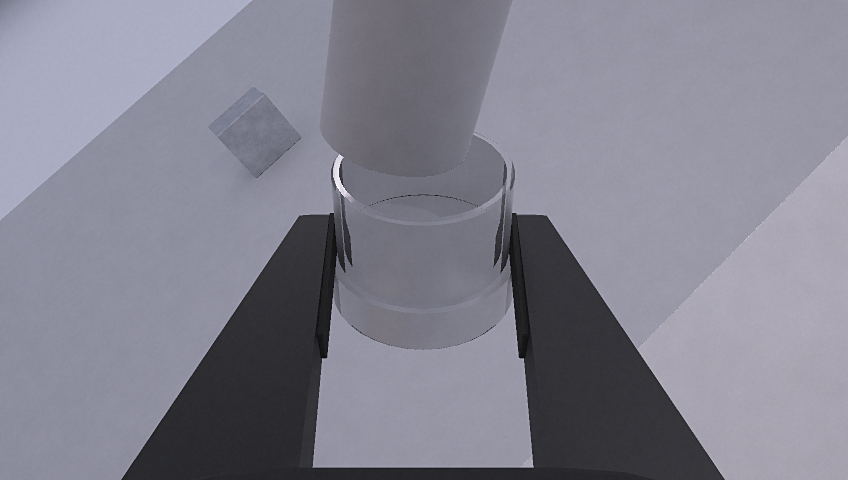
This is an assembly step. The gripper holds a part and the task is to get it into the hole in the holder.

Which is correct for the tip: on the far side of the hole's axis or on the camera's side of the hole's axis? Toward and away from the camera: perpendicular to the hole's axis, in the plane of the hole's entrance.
camera's side
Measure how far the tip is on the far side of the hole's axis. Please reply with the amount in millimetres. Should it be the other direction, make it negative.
-2.5
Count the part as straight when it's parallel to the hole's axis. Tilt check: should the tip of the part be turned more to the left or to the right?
right
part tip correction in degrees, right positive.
11
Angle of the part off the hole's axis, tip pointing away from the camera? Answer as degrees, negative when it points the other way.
+1
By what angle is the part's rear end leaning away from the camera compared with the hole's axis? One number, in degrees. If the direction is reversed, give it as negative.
-1
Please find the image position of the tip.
[395, 132]
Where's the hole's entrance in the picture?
[423, 168]
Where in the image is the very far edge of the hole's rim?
[421, 125]
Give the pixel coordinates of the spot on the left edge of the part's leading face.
[319, 120]
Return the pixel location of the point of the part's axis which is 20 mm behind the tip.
[418, 17]
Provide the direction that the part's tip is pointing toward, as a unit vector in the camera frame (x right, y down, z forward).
[-0.19, 0.76, 0.62]
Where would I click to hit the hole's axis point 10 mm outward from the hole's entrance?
[423, 116]
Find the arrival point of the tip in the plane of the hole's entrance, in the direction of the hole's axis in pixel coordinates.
[396, 176]
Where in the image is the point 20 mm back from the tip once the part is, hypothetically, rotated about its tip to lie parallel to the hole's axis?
[392, 14]
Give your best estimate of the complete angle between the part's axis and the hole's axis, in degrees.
11°
